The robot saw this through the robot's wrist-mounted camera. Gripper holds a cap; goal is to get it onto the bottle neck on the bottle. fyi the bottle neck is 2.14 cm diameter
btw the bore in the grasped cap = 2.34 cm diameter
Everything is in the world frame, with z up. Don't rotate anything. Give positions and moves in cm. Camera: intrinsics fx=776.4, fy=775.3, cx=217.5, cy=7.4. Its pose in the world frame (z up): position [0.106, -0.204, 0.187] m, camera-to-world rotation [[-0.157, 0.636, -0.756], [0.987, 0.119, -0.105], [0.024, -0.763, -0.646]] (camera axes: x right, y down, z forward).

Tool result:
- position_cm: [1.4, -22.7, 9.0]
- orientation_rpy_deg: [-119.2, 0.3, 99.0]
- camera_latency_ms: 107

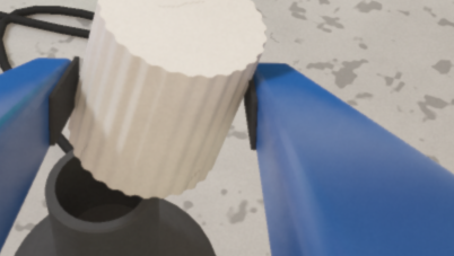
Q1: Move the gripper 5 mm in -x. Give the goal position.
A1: [0.9, -22.7, 9.0]
